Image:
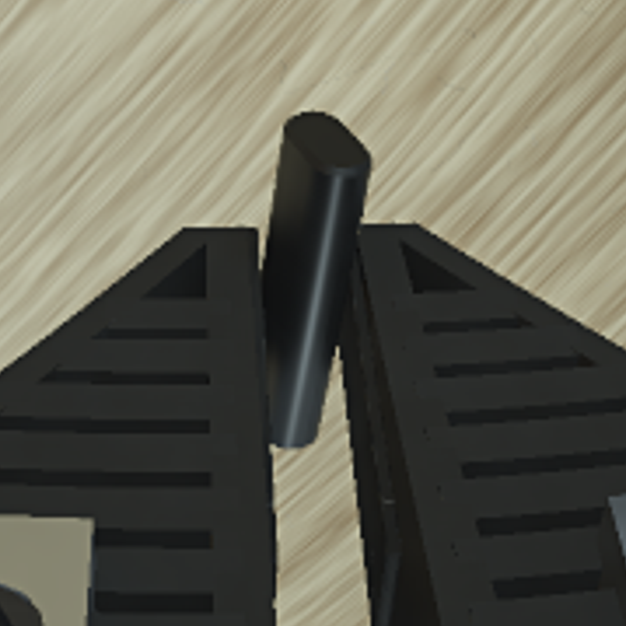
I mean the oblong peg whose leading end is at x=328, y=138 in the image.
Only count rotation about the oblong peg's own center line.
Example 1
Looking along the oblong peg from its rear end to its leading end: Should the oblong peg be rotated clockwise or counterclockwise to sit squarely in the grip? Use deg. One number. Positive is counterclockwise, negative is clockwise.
25
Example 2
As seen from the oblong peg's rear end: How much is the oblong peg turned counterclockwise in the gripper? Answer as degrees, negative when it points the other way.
-25
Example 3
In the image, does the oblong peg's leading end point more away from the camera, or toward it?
Toward
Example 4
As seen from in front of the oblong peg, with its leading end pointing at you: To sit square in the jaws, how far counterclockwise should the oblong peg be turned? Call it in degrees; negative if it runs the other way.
-25
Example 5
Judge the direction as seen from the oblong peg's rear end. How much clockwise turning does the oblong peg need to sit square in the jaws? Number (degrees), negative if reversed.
-25
